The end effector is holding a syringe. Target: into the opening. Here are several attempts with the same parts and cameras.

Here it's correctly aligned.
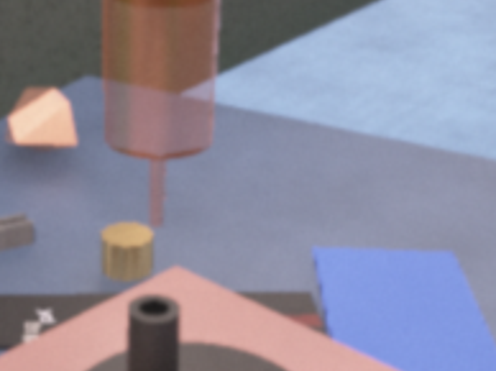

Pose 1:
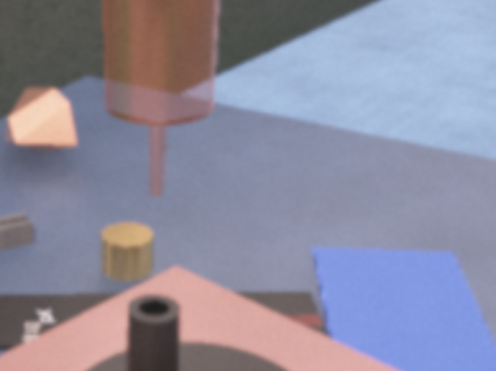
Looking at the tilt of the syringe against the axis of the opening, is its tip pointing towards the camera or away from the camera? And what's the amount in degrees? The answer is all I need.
0°
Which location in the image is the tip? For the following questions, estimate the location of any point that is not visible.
(156, 193)
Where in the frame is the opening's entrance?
(154, 307)
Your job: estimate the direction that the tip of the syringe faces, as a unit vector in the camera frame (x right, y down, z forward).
[-0.01, 0.88, 0.47]

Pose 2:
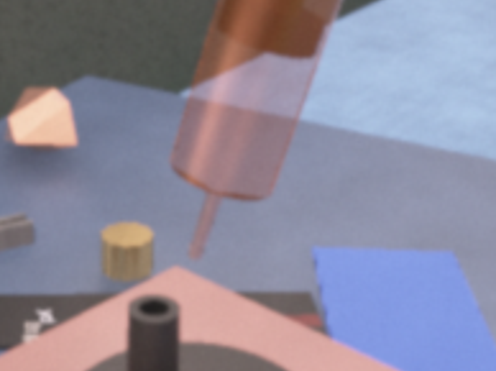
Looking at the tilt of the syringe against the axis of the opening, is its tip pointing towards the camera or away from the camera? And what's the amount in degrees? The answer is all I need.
towards, 1°
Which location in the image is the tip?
(194, 256)
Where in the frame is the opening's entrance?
(154, 307)
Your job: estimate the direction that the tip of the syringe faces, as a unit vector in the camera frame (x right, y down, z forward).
[-0.26, 0.86, 0.44]

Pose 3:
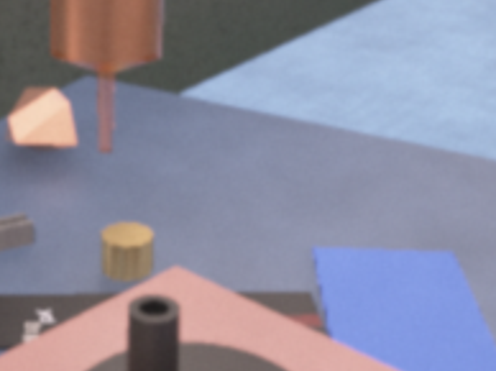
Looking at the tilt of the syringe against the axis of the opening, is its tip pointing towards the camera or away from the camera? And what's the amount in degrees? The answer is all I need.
towards, 10°
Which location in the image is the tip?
(105, 150)
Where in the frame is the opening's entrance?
(154, 307)
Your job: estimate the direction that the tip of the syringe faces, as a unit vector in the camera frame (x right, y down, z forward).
[-0.02, 0.95, 0.31]
